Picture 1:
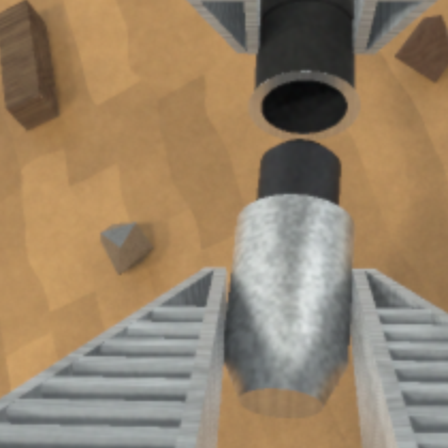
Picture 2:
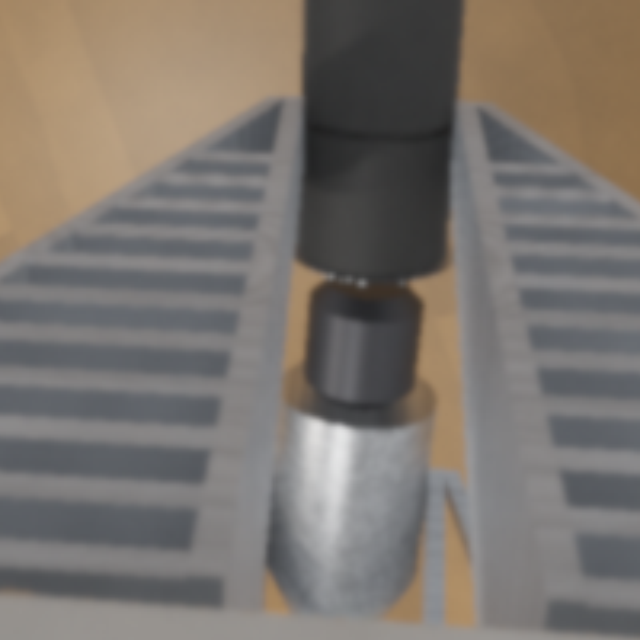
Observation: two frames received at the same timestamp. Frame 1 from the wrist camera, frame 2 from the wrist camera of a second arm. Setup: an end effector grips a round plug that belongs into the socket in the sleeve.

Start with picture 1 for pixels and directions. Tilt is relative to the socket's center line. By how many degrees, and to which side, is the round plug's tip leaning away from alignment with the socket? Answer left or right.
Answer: 3 degrees, right

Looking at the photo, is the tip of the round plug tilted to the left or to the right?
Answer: To the right.

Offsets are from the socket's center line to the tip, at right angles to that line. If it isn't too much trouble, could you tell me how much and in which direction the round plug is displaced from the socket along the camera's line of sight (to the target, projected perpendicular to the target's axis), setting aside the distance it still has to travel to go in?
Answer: 4.9 mm away from the camera
